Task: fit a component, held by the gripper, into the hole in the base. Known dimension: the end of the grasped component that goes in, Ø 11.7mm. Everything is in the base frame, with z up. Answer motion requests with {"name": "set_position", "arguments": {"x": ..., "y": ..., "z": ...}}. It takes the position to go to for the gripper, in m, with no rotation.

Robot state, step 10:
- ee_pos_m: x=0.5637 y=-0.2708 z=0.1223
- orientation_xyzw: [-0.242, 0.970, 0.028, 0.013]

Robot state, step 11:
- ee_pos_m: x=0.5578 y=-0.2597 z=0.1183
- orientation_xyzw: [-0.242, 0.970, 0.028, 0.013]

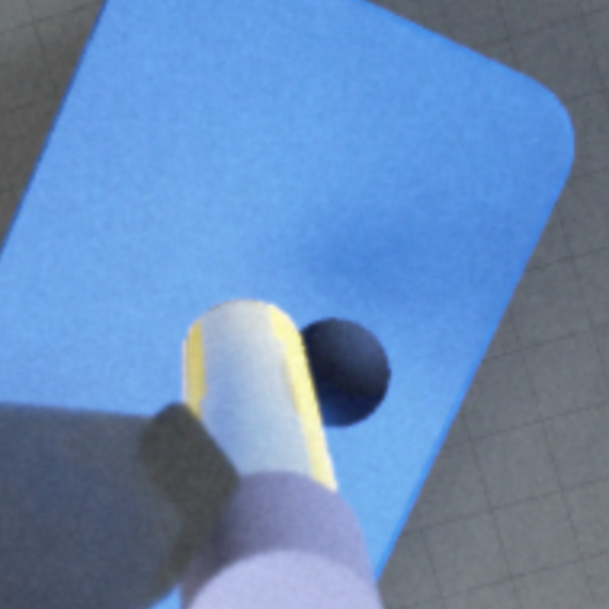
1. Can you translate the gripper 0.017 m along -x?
{"name": "set_position", "arguments": {"x": 0.5408, "y": -0.2597, "z": 0.1183}}
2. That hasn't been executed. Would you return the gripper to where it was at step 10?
{"name": "set_position", "arguments": {"x": 0.5637, "y": -0.2708, "z": 0.1223}}
